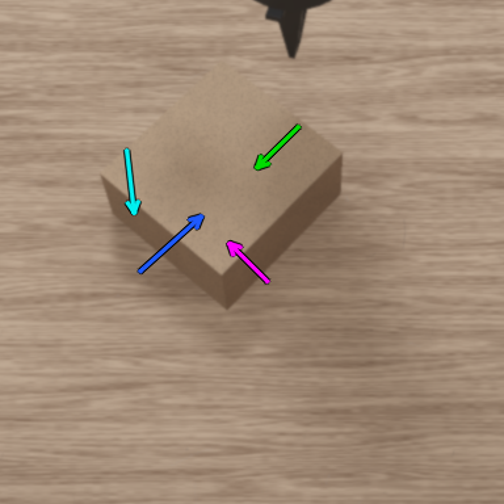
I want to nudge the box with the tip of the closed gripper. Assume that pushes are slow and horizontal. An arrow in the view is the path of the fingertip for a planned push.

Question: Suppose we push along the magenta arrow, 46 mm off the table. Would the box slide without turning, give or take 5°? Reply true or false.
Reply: false
